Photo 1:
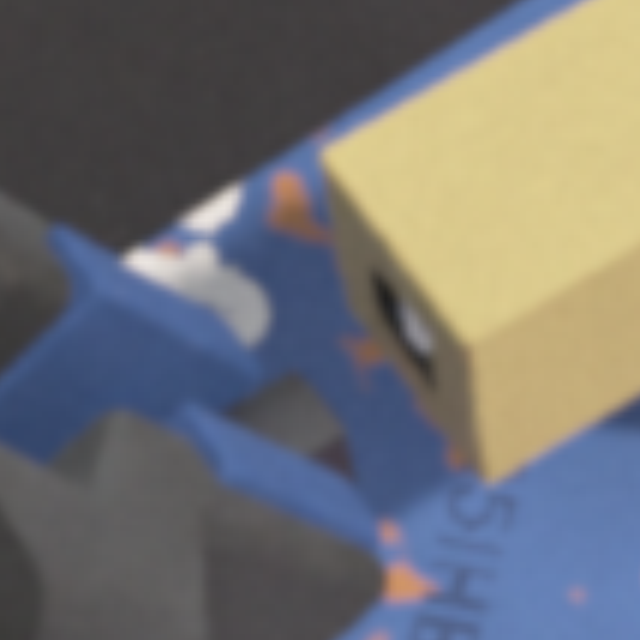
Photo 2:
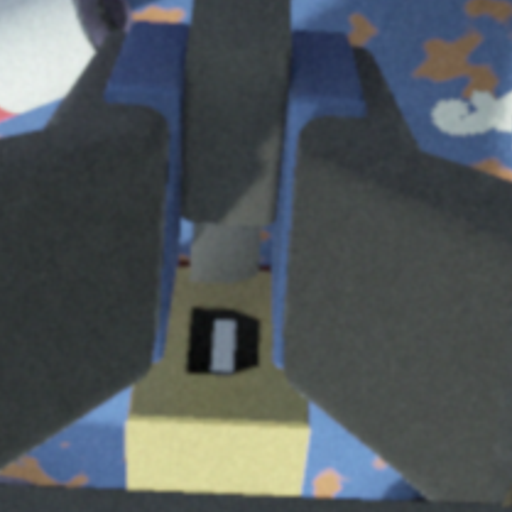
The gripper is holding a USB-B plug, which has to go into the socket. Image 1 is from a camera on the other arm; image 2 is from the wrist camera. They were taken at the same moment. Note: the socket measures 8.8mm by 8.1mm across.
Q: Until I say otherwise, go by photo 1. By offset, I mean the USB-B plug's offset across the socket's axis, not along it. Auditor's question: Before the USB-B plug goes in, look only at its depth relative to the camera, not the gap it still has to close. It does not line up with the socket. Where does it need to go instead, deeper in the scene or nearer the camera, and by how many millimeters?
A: Nearer the camera, 4.8 mm
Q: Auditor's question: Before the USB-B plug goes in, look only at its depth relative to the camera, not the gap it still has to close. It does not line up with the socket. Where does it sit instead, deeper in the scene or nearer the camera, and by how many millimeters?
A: Deeper in the scene, 4.8 mm
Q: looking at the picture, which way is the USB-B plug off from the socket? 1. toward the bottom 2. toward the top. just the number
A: 1
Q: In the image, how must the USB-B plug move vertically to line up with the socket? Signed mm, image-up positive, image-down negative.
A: +3.2 mm
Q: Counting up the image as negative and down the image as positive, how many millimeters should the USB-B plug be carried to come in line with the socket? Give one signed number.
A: -3.2 mm
